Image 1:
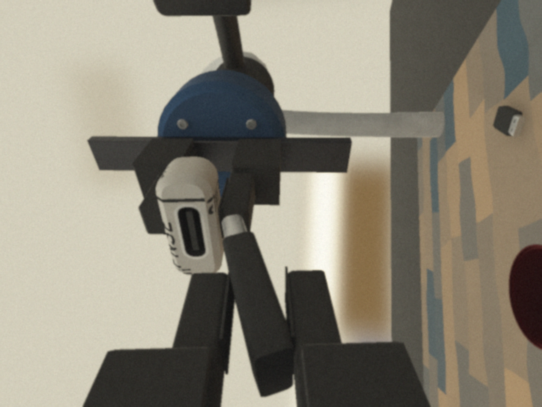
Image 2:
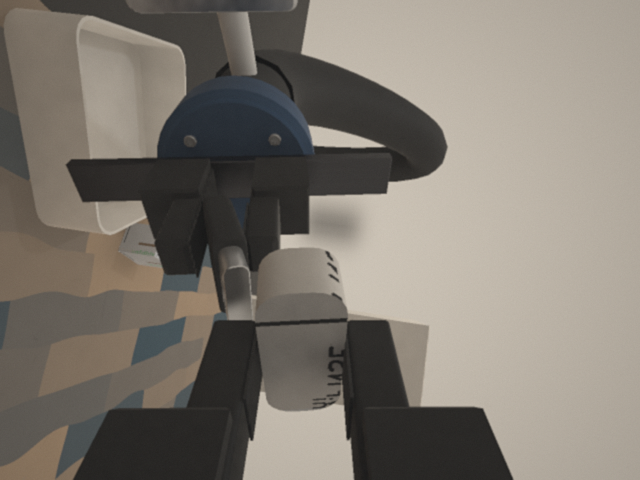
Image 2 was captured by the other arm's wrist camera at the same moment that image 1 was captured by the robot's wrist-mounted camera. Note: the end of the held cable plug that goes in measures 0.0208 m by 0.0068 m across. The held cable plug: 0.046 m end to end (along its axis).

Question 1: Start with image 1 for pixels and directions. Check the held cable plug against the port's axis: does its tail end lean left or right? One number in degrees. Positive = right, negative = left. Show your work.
Leading end at (235, 237)
30 mm back along its center line: (257, 314)
If it were straight, that would be at (226, 309)
The difference has a component of 33.3 px right
At about 3.78 px/mm, that's 33.3 / 3.78 = 8.8 mm
Its tail end leans asin(8.8 / 30) = 17° that way, so its leading end points left
Final answer: 17
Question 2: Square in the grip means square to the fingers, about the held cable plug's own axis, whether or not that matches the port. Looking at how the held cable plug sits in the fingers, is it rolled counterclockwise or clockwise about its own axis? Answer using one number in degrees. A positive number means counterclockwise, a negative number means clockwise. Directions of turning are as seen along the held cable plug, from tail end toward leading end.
2
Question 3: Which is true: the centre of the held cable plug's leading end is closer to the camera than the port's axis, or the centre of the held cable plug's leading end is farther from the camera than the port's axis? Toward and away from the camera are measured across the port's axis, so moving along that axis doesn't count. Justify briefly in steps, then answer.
Image 1: leading end at (235, 237), port at (192, 233)
Image 2: leading end at (238, 299), port at (297, 307)
Let g be the gap along the axis, d the offset away from image 1's camera, and s the offset to the right in image 1
s ≈ 14.5 mm
In image 1 it looks -2.5 mm out along the axis: 0.63 g + 0.78 d - 0.08 s = -2.5
In image 2 it looks 2.7 mm out along the axis: 0.74 g - 0.64 d - 0.19 s = 2.7
Solving: g = 3.5 mm, d = -4.5 mm
Final answer: Closer
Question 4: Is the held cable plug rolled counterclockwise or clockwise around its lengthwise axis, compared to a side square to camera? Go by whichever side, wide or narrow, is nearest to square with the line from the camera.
Clockwise
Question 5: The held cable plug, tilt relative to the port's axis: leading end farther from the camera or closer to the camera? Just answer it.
Closer
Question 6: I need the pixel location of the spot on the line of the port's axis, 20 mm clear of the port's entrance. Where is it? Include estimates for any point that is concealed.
(179, 274)
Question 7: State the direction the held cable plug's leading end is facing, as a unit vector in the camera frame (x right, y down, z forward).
[-0.29, -0.62, 0.73]
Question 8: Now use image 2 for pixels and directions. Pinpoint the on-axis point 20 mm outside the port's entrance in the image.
(295, 257)
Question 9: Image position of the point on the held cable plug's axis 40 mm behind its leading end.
(220, 232)
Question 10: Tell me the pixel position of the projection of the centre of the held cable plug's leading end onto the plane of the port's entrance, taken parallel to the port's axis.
(237, 309)
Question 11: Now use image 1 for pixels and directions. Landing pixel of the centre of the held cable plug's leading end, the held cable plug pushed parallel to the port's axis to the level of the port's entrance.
(235, 231)
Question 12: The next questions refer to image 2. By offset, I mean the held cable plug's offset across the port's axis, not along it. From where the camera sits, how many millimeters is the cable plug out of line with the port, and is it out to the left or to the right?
15.2 mm, to the left
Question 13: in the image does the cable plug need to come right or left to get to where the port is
right
